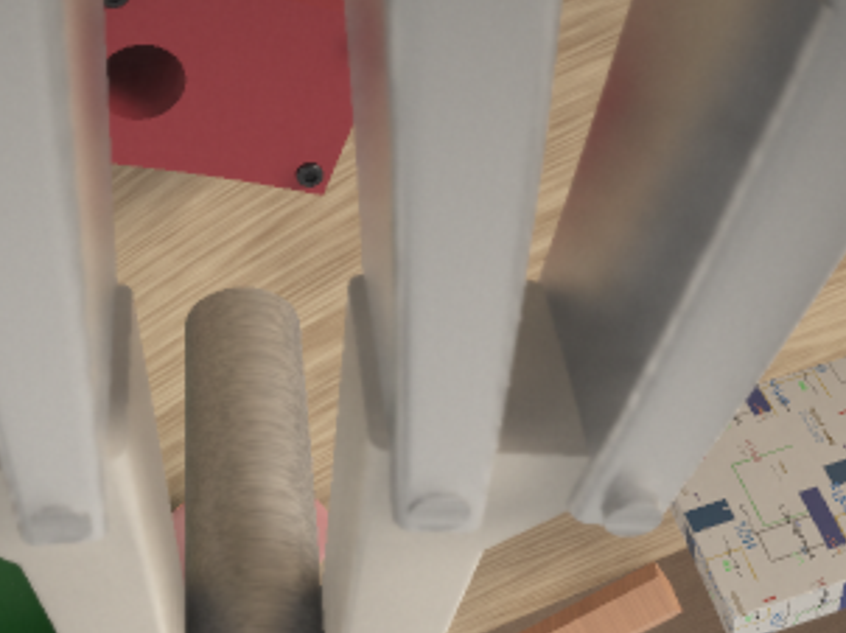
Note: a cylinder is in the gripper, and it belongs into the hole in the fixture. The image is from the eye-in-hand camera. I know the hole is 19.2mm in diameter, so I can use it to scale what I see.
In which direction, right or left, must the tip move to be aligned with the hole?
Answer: Left

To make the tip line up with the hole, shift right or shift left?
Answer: Left

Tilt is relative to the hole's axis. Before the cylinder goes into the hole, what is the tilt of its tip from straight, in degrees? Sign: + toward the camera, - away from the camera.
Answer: +5°

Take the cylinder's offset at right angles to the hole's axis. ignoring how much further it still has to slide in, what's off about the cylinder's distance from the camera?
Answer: it's too far

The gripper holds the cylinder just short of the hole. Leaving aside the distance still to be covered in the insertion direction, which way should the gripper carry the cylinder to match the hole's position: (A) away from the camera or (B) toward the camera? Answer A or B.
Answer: B

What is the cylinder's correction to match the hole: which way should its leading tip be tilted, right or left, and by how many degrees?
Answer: Left, 9 degrees

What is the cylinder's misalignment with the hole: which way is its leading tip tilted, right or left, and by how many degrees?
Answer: Right, 9 degrees
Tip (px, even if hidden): (241, 319)
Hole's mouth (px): (140, 82)
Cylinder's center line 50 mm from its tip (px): (253, 602)
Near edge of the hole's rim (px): (129, 46)
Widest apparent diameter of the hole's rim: 91 px
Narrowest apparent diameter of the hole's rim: 75 px
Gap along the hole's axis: 86 mm
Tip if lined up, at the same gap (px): (202, 312)
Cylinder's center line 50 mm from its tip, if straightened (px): (312, 575)
